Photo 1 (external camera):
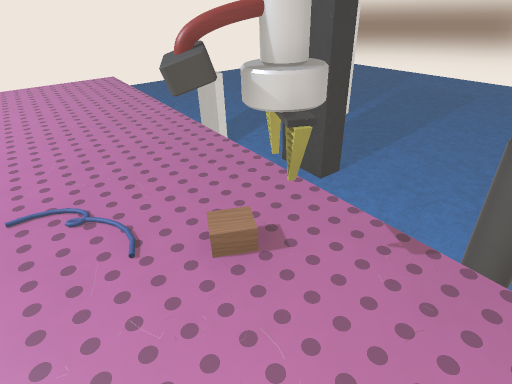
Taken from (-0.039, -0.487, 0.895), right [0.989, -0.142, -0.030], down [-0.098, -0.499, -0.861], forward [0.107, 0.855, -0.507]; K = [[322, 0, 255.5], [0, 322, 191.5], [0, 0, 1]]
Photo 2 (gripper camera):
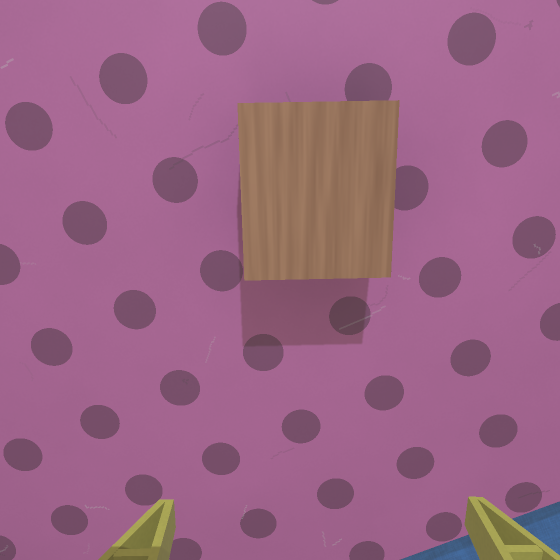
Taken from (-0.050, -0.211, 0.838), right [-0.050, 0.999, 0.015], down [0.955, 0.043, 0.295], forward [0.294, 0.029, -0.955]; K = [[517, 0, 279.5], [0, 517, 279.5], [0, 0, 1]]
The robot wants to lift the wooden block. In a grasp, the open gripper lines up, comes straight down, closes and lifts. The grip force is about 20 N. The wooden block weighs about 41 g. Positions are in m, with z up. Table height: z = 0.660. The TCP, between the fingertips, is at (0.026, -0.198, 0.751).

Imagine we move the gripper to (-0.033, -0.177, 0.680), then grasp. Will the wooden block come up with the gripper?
No.

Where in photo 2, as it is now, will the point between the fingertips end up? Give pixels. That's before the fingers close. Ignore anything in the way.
(382, 185)

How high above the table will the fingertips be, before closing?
0.020 m

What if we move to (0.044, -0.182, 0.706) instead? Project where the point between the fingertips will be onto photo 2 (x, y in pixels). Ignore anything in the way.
(355, 453)

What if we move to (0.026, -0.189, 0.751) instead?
(360, 513)

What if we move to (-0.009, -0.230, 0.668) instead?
(211, 244)
